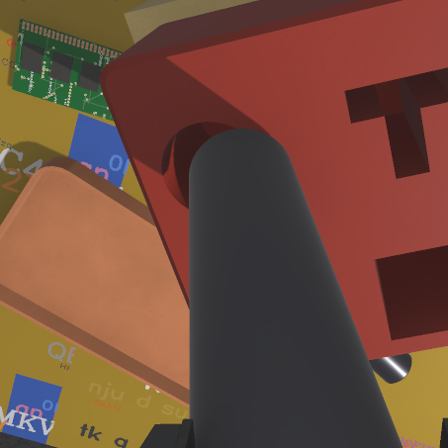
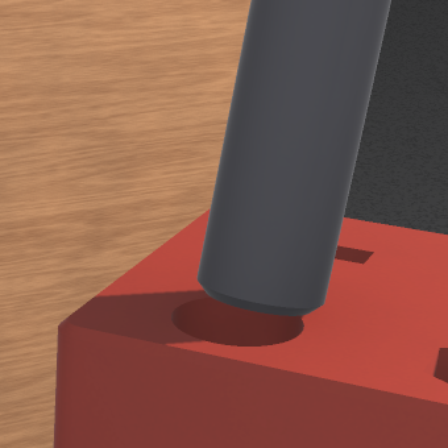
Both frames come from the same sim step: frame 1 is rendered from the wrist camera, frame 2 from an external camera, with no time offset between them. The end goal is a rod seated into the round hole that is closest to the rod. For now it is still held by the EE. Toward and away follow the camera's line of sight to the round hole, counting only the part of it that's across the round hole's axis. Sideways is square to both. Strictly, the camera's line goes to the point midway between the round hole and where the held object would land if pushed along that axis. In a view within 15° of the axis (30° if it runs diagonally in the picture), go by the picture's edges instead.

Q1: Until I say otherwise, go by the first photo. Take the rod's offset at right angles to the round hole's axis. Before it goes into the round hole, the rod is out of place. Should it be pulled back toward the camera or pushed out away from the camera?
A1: Pushed out
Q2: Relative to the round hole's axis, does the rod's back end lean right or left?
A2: right
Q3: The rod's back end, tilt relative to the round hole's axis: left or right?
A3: right
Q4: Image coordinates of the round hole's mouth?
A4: (212, 171)
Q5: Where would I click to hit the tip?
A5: (241, 174)
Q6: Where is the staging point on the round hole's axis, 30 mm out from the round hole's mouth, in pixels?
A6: (186, 237)
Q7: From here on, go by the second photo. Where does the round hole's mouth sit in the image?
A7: (237, 320)
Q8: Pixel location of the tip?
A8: (258, 300)
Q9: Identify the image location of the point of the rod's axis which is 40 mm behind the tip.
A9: (306, 68)
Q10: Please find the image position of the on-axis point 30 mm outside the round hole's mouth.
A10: (252, 149)
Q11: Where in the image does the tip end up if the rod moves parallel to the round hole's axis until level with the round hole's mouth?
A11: (257, 310)
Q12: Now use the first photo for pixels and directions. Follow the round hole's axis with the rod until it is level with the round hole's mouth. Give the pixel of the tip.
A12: (242, 170)
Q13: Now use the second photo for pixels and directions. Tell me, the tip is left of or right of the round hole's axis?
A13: right
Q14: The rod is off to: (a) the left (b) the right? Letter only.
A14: b
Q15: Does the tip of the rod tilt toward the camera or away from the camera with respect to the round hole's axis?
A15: toward
